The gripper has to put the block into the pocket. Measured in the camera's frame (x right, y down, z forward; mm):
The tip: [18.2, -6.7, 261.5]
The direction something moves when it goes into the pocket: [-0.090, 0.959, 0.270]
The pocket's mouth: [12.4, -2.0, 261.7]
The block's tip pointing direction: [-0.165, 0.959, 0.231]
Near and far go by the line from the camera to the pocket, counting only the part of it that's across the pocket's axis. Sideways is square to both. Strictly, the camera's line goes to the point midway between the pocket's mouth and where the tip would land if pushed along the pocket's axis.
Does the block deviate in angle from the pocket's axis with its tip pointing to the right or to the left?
left
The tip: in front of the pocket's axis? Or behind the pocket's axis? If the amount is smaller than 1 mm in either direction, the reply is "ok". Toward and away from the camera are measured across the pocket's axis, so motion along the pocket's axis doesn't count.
behind
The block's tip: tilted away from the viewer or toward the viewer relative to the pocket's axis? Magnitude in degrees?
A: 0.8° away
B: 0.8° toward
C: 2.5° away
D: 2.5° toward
D
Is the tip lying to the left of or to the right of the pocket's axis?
right
